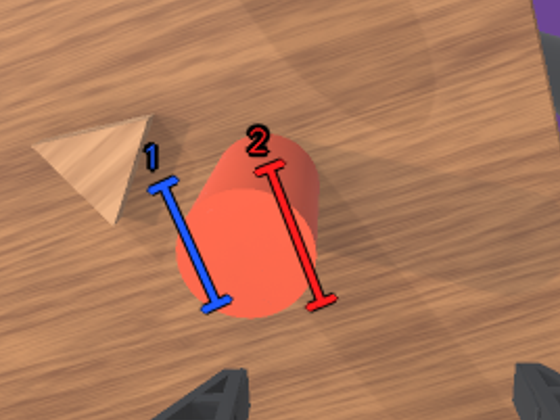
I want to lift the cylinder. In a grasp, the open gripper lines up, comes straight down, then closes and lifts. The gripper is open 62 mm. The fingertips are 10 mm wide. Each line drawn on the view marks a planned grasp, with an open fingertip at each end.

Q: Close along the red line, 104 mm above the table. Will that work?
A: No.
